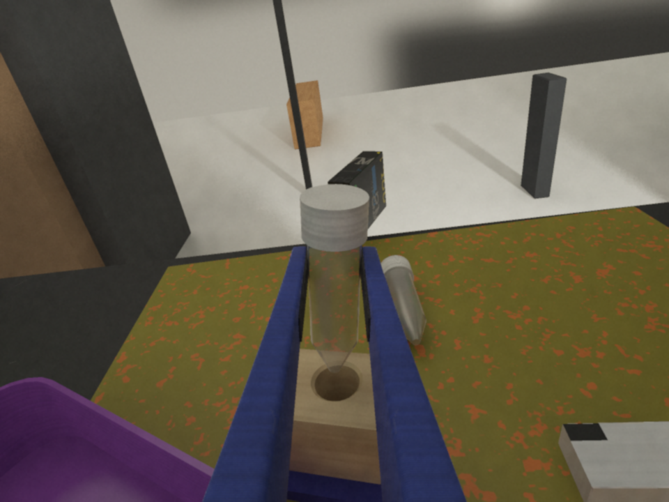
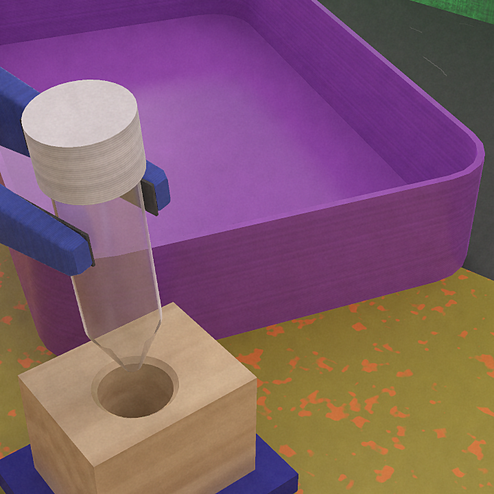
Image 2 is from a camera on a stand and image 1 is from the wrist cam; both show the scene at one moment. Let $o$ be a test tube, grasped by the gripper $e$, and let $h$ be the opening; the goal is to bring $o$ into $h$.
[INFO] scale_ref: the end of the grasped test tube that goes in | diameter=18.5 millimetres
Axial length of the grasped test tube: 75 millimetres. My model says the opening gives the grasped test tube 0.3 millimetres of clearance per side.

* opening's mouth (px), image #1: (336, 380)
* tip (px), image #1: (334, 368)
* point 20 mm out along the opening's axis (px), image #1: (330, 344)
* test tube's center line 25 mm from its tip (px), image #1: (334, 320)
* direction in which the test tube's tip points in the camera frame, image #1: [0.00, 0.87, 0.49]
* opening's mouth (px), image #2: (135, 385)
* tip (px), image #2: (132, 364)
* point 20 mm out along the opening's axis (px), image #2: (130, 325)
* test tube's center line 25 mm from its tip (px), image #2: (117, 293)
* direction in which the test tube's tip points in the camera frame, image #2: [0.05, 0.73, 0.68]
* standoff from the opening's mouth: 7 mm
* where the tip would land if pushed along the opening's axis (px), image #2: (134, 385)
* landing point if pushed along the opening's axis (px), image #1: (336, 380)

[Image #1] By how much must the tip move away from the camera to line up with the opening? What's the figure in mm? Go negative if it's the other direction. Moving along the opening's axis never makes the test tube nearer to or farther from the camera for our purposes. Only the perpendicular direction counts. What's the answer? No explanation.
0

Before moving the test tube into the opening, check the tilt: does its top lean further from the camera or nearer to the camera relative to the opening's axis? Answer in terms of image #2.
nearer

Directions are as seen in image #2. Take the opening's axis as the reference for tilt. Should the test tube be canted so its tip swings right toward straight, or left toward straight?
Left

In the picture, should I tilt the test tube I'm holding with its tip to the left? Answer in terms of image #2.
Yes
